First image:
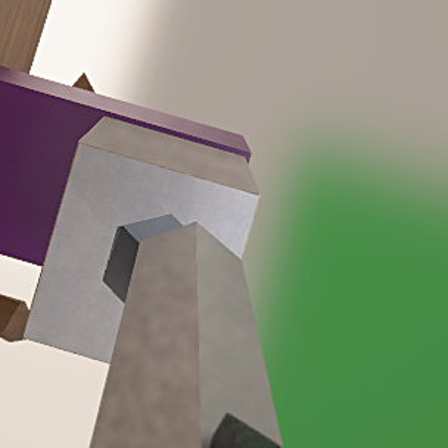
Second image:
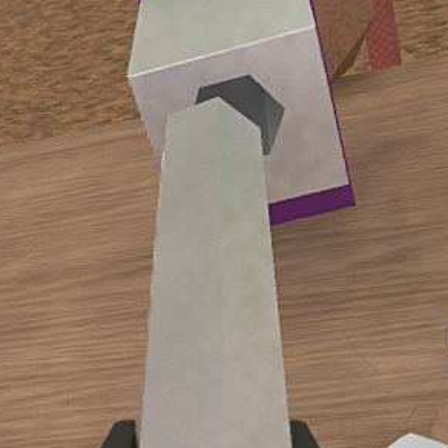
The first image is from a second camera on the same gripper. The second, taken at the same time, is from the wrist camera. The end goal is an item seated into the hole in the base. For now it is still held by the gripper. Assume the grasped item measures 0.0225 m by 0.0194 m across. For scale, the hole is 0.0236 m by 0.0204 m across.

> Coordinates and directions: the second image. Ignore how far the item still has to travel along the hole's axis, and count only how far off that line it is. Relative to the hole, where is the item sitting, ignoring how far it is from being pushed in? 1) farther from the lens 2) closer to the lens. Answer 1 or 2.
2

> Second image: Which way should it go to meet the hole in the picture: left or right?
Right

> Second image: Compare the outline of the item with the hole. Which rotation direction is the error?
Counterclockwise

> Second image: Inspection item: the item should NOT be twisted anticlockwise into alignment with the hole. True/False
True

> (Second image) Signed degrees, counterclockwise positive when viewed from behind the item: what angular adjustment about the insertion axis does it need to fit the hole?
-6
